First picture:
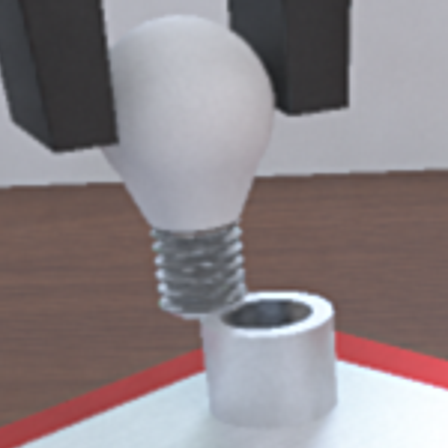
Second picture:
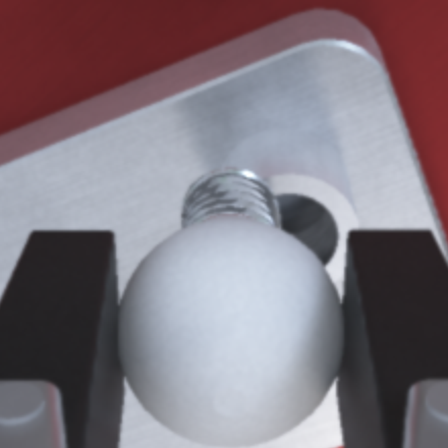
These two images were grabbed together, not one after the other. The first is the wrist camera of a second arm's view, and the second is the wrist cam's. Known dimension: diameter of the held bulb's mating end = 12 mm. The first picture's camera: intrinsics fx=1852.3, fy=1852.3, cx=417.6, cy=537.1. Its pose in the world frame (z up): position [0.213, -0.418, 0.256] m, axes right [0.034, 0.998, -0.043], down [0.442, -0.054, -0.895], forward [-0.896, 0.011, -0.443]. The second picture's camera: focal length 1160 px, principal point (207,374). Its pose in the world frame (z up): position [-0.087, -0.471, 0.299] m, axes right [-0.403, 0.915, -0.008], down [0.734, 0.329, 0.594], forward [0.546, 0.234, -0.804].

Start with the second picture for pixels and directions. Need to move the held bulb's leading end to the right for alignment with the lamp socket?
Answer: yes

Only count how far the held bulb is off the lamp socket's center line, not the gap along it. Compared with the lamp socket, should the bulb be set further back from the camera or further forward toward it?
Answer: Further back
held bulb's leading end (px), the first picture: (203,304)
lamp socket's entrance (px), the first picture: (266,313)
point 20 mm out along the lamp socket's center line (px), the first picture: (254,167)
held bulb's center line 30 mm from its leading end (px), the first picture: (179,80)
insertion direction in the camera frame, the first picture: [0.04, 0.90, 0.44]
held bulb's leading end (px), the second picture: (230,210)
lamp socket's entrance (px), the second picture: (287,239)
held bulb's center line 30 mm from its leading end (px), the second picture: (230,355)
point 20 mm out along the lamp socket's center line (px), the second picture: (296,330)
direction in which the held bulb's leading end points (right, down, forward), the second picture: [0.02, -0.59, 0.80]
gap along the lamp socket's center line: 1.3 mm
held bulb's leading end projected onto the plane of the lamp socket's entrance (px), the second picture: (230,205)
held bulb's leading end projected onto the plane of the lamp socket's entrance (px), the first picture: (204,313)

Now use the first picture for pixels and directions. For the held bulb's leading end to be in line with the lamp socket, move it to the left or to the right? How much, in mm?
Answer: right, 8.3 mm

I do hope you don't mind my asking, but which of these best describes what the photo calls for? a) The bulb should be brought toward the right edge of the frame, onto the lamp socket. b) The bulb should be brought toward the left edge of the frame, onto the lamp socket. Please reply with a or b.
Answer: a
